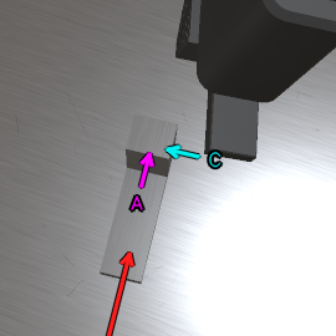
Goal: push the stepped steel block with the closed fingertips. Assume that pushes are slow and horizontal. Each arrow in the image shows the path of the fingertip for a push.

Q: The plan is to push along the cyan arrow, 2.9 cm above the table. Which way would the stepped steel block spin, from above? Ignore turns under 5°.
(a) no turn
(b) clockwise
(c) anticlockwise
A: c
